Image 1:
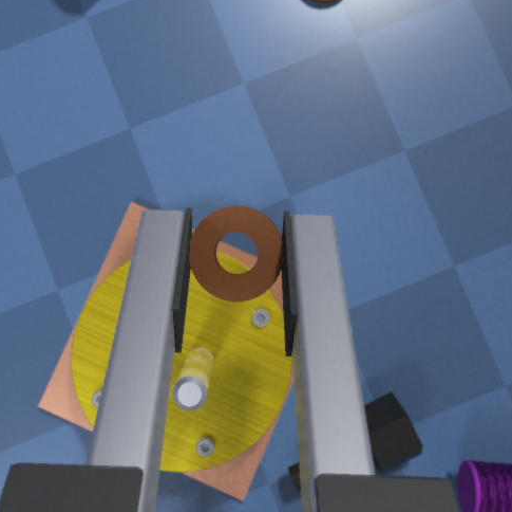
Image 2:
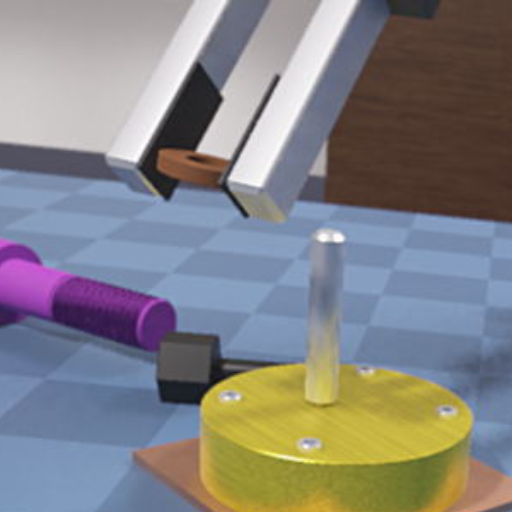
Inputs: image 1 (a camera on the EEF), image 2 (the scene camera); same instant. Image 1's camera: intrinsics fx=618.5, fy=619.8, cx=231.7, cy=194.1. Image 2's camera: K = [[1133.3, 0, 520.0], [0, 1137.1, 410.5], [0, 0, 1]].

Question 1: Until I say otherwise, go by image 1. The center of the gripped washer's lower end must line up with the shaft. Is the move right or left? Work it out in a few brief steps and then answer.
Leading end at [237, 252], shaft at [189, 394]
Gap along the axis ≈ 17.2 mm
Pushed straight on, it lands at [237, 251]
Its miss has a component of 47.5 px right
Scale that way ≈ 3.69 px/mm
Offset = 47.5 / 3.69 = 12.9 mm
So: Left

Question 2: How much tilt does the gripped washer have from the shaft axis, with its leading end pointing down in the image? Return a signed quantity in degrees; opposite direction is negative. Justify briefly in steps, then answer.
Leading end at [237, 252]
10 mm back along its center line: [232, 257]
If it were straight, that would be at [237, 252]
The difference has a component of 4.2 px down in the image
At about 4.39 px/mm, that's 4.2 / 4.39 = 1.0 mm
Its tail end leans asin(1.0 / 10) = 6° that way, so its leading end points up in the image
So: -6

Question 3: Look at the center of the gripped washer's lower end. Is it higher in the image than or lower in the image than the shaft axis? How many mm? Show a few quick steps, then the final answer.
Leading end at [237, 252], shaft at [189, 394]
Gap along the axis ≈ 17.2 mm
Pushed straight on, it lands at [237, 251]
Its miss has a component of 142.7 px up in the image
Scale that way ≈ 3.75 px/mm
Offset = 142.7 / 3.75 = 38.1 mm
So: 38.1 mm higher

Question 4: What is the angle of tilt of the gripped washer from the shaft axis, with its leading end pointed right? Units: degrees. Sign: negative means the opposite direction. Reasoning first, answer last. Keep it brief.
Leading end at [237, 252]
10 mm back along its center line: [232, 257]
If it were straight, that would be at [237, 252]
The difference has a component of 4.8 px left
At about 4.36 px/mm, that's 4.8 / 4.36 = 1.1 mm
Its tail end leans asin(1.1 / 10) = 6° that way, so its leading end points right
So: 6
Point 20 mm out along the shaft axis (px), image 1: [183, 414]
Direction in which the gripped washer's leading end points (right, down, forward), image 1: [0.12, -0.01, 0.99]
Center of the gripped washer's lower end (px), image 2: [205, 178]
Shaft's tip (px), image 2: [328, 232]
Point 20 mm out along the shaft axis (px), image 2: [332, 159]
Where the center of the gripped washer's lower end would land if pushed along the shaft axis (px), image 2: [204, 247]

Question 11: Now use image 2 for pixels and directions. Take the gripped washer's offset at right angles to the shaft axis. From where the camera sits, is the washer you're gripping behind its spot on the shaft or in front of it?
In front

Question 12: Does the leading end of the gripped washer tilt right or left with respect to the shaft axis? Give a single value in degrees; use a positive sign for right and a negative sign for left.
-8

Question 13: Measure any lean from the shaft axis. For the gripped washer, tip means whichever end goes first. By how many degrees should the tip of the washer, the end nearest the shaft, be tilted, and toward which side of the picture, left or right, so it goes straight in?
8° to the right
